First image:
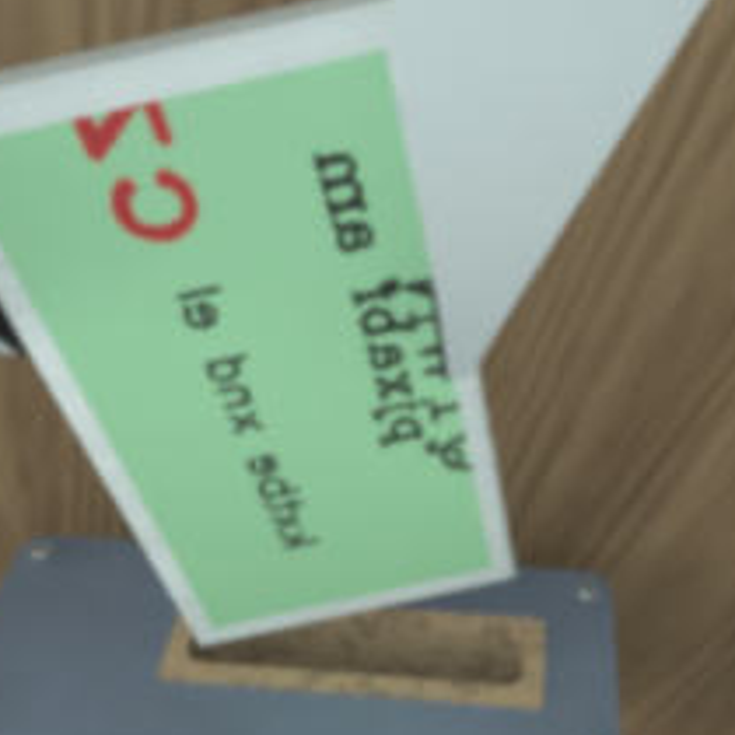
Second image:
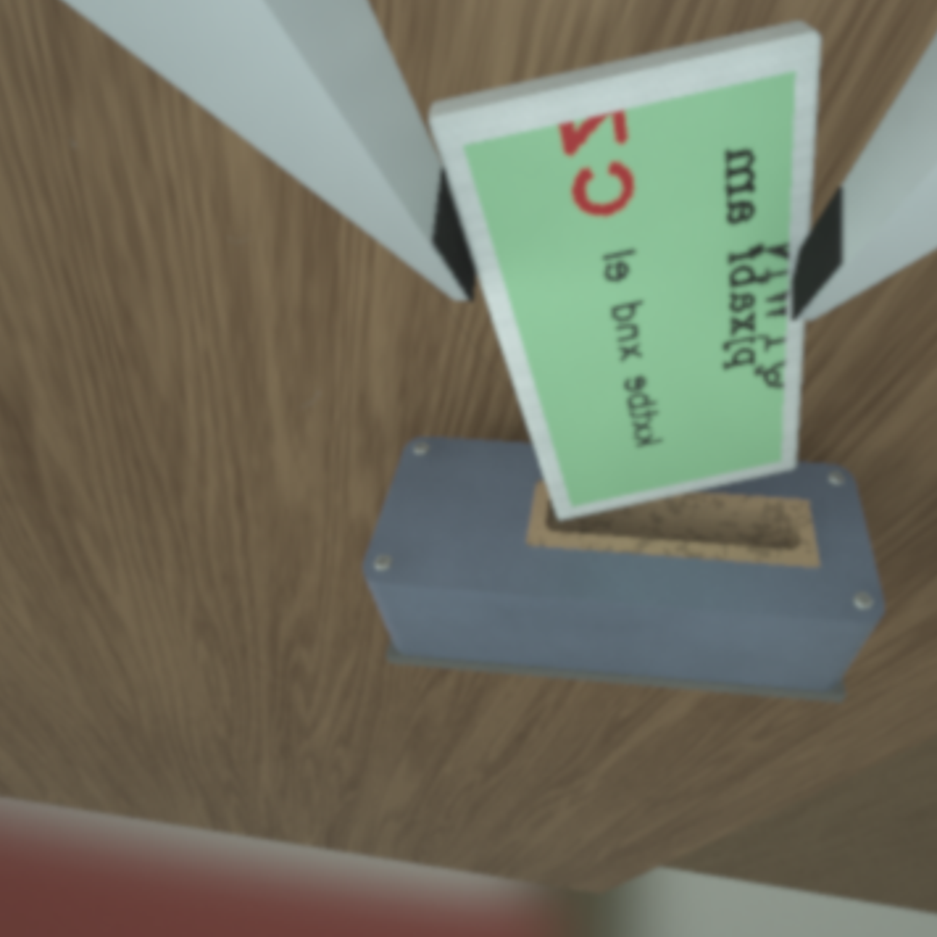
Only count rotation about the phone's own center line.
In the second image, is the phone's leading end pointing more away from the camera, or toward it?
away
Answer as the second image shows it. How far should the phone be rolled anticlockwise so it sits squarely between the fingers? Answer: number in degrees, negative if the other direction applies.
-13
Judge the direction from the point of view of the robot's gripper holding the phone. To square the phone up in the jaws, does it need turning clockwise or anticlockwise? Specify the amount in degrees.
clockwise, 13 degrees
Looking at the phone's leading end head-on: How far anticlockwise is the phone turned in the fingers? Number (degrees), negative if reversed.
-13
